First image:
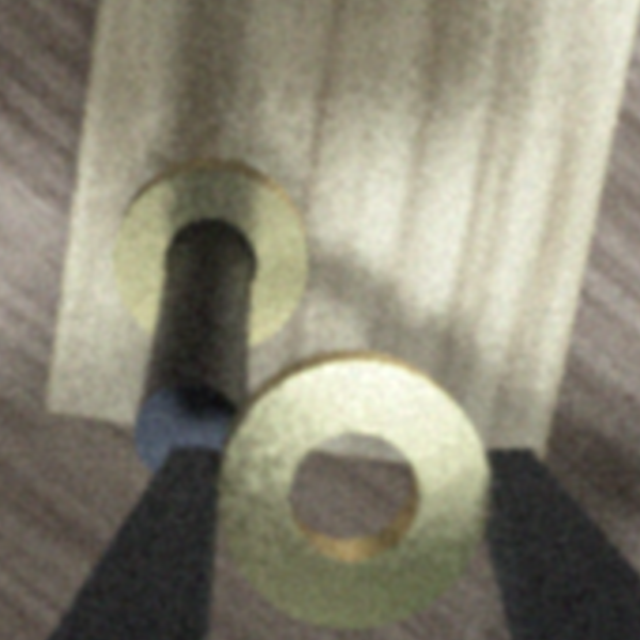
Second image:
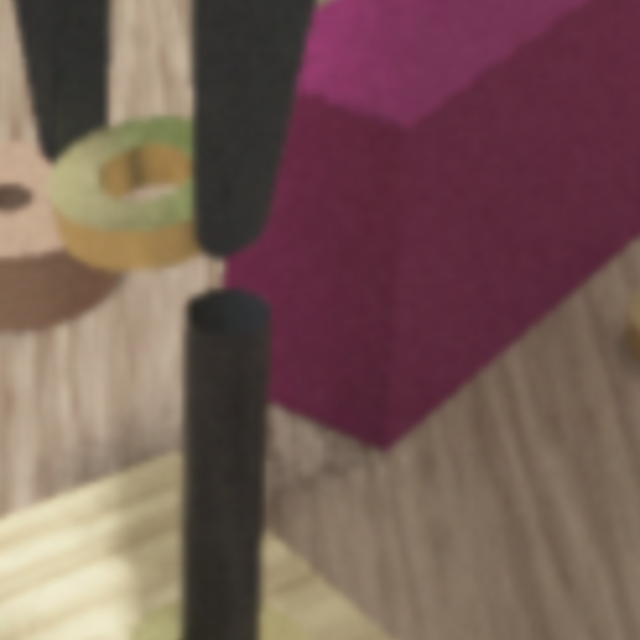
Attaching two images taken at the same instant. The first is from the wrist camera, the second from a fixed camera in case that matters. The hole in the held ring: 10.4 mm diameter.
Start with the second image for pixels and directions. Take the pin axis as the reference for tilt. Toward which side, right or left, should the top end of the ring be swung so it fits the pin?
right
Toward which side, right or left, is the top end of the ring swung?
left
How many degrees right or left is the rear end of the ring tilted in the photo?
9° left.
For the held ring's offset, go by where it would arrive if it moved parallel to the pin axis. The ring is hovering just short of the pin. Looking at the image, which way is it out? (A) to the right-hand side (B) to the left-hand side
B
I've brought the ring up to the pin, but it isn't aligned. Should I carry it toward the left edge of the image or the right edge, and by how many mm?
The right edge, 8.3 mm
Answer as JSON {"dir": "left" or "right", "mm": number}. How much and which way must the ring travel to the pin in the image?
{"dir": "right", "mm": 8.3}
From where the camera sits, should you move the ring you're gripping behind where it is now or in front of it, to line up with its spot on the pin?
In front
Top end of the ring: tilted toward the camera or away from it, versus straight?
Toward
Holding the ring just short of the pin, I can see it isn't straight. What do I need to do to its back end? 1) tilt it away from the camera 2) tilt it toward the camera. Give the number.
1
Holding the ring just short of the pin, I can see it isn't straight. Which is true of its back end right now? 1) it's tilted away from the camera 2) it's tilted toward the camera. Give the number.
2
